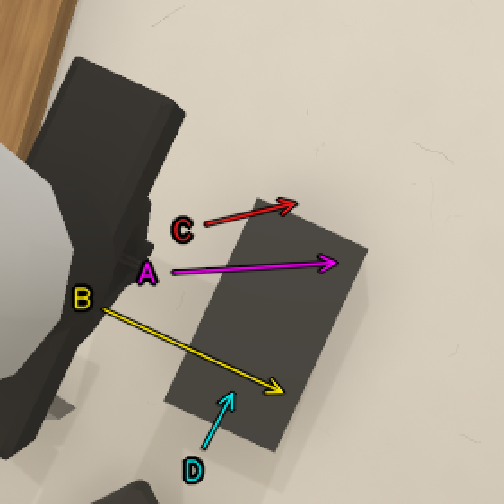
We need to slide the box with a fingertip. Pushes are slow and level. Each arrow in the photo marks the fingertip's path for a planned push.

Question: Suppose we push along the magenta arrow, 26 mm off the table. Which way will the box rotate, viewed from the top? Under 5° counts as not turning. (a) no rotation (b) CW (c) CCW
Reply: b

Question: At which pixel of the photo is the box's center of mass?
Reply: (269, 320)

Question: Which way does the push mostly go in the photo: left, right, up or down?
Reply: right

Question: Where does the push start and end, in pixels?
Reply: From (173, 272) to (334, 262)
